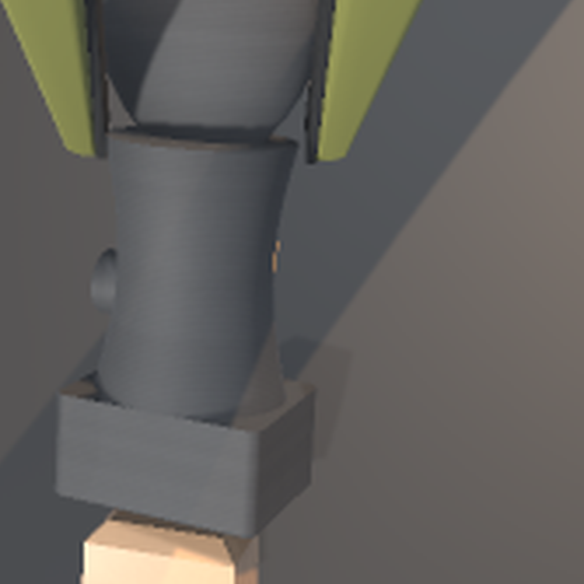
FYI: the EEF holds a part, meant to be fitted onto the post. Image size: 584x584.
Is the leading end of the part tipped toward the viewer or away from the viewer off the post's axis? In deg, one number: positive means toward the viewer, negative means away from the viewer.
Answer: 0
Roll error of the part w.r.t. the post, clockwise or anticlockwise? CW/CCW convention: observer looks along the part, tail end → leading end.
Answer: clockwise
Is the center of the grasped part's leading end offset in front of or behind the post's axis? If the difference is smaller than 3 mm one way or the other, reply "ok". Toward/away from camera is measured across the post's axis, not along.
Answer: behind
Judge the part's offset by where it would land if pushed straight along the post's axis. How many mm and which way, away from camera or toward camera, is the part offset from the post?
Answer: 4 mm away from the camera.
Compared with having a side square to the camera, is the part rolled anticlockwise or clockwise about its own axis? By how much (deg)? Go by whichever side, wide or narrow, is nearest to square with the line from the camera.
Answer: 24° clockwise
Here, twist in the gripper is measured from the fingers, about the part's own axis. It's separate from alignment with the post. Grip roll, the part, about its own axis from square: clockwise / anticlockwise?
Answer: clockwise
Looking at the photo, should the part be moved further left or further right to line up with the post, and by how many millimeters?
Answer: Further left, 1 mm
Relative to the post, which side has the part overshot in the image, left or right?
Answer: Right
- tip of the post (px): [174, 516]
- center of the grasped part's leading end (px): [185, 488]
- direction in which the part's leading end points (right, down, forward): [-0.04, 0.99, 0.10]
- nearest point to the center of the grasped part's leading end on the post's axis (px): [175, 502]
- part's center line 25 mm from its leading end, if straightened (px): [195, 265]
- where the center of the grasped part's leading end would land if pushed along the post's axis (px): [184, 502]
